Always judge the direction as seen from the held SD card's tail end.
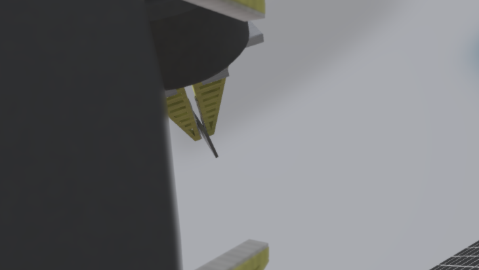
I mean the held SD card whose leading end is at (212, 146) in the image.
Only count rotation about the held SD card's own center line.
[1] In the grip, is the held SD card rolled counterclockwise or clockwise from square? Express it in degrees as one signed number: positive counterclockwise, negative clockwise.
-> -6
